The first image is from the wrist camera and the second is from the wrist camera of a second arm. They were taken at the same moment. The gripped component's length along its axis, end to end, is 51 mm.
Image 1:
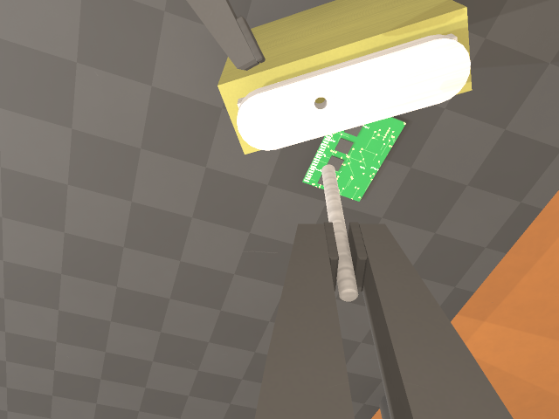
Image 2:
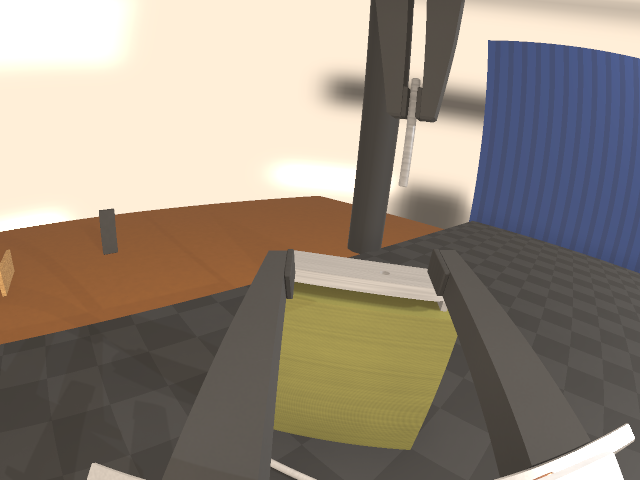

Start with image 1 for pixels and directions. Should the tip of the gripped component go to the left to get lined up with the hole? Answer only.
no
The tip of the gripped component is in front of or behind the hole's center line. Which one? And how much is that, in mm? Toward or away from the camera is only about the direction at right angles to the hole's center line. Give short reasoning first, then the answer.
Image 1: tip at (328, 169), hole at (320, 103)
Image 2: tip at (402, 186), hole at (384, 272)
Let g be the gap along the axis, d the offset away from image 1's camera, and s the offset to the right in image 1
s ≈ -2.3 mm
In image 1 it looks 20.1 mm out along the axis: 0.36 g + 0.93 d + 0.02 s = 20.1
In image 2 it looks 39.3 mm out along the axis: 0.93 g + 0.36 d - 0.02 s = 39.3
Solving: g = 39.8 mm, d = 6.3 mm
=> behind, 6.3 mm
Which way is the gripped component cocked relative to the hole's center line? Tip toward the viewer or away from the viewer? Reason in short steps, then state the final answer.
If it were straight, the gripped component would be seen about 29° from end-on
It's seen about 34° from end-on
Its back end leans 34 - 29 = 5° away from the viewer, so its tip points toward the viewer
=> toward
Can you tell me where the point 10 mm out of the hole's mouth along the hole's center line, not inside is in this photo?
(323, 113)
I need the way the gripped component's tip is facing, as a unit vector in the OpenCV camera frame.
[0.00, -0.62, 0.78]
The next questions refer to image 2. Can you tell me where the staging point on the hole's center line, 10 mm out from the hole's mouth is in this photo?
(388, 252)
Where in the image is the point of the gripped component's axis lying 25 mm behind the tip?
(410, 132)
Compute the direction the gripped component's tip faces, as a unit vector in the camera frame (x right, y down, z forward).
[-0.13, 0.97, 0.22]
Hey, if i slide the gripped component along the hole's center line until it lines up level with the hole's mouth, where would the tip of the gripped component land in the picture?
(389, 268)
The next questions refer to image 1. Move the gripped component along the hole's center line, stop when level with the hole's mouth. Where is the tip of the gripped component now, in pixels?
(318, 120)
